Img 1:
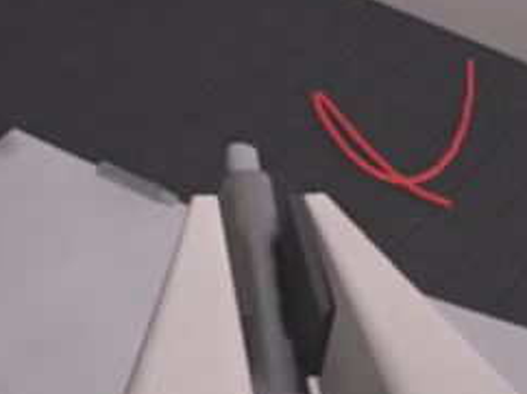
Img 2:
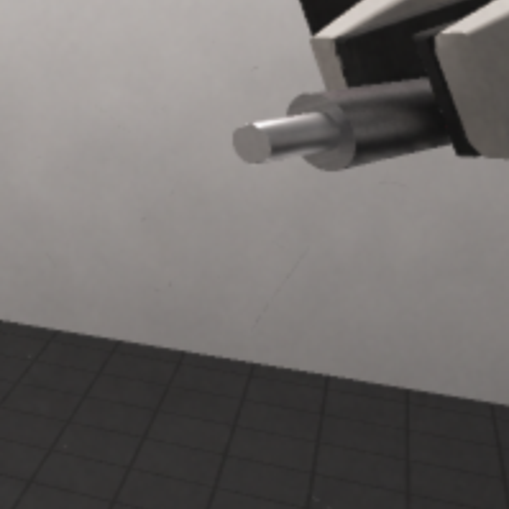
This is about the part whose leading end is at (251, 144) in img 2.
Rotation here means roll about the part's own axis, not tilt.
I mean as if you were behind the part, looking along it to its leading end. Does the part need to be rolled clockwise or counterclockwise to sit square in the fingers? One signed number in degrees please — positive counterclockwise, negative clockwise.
16

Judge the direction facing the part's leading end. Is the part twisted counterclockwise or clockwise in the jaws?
counterclockwise
